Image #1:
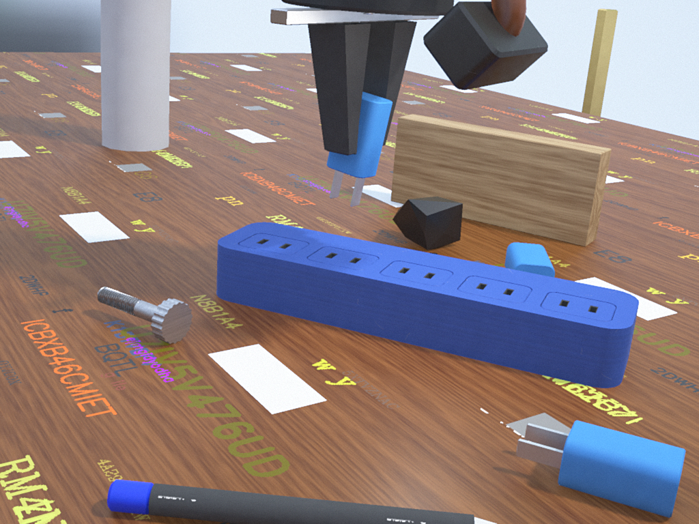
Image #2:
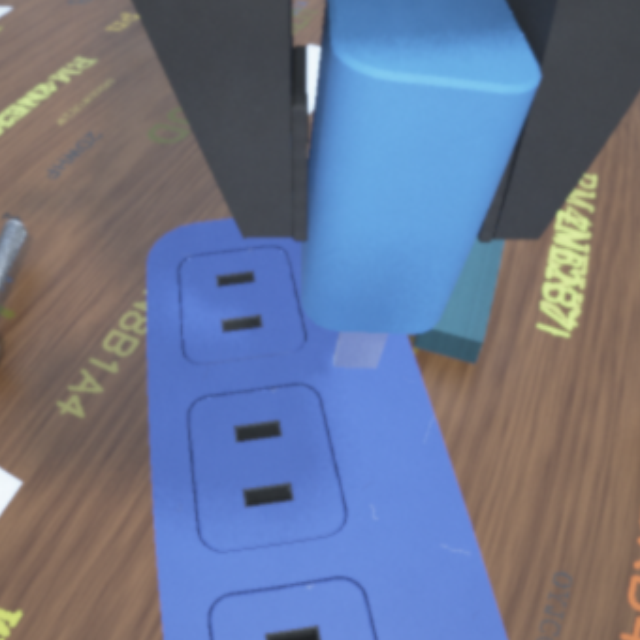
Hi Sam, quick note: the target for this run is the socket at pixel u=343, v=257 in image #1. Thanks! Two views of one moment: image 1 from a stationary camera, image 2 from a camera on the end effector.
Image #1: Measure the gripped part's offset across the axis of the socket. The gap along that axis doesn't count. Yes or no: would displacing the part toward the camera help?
Yes
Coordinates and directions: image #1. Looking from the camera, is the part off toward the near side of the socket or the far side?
Far side
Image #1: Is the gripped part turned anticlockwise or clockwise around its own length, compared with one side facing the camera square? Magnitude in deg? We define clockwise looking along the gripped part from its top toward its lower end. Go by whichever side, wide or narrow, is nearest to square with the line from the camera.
Clockwise, 30°
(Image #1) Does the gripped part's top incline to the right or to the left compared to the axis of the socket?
Right
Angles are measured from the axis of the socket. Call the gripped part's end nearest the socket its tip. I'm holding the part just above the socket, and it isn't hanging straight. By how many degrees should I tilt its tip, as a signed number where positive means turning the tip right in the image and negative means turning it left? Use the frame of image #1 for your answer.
8°
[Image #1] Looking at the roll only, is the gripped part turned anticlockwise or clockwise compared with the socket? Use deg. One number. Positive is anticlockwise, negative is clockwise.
-10
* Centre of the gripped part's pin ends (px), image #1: [344, 201]
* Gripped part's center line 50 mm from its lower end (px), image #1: [365, 104]
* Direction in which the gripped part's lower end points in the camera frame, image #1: [-0.21, 0.92, 0.33]
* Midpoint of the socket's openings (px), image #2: [262, 462]
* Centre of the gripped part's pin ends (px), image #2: [353, 328]
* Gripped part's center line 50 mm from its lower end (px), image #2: [421, 45]
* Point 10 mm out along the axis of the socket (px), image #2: [259, 434]
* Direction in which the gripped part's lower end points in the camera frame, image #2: [-0.07, 0.59, 0.80]
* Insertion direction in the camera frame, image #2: [0.00, 0.69, 0.73]
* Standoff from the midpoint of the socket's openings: 23 mm
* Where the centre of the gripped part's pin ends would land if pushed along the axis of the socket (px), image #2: [345, 408]
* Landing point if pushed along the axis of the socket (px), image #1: [340, 246]
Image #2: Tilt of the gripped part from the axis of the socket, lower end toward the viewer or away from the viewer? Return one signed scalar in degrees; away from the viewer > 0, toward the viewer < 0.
+7
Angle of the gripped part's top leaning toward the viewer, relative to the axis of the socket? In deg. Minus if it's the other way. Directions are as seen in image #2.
+7
